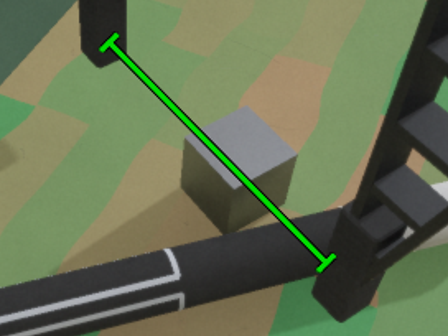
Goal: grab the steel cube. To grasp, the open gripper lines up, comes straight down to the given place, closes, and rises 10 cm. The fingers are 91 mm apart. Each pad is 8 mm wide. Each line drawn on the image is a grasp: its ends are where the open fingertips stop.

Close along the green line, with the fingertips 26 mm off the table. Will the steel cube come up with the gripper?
No.
